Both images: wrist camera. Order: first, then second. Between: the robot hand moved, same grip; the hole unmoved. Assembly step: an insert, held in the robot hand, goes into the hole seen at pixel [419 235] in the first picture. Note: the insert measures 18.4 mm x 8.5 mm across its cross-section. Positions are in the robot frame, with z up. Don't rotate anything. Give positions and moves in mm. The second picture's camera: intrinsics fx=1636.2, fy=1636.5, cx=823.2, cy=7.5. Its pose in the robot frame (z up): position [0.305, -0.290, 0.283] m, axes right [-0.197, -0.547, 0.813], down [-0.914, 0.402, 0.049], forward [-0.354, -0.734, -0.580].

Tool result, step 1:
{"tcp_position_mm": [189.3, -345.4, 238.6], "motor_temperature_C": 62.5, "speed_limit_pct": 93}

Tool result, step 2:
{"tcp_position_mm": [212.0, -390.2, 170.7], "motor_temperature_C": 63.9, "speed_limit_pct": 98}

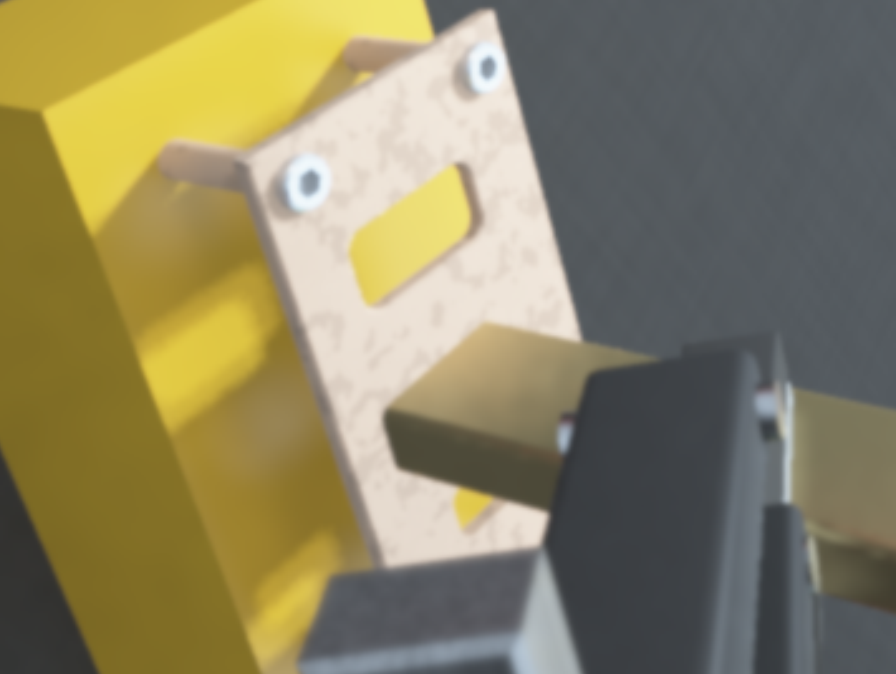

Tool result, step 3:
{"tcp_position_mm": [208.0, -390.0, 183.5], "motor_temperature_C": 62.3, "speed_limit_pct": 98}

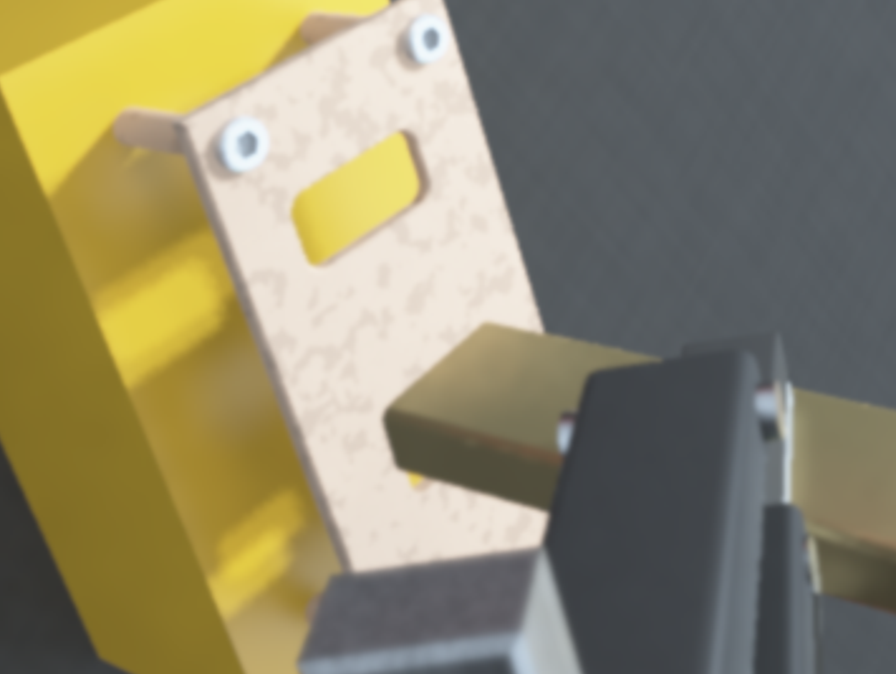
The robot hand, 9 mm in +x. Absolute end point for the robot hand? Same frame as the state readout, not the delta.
[217.0, -390.0, 183.5]

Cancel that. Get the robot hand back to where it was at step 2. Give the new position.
[212.0, -390.2, 170.7]
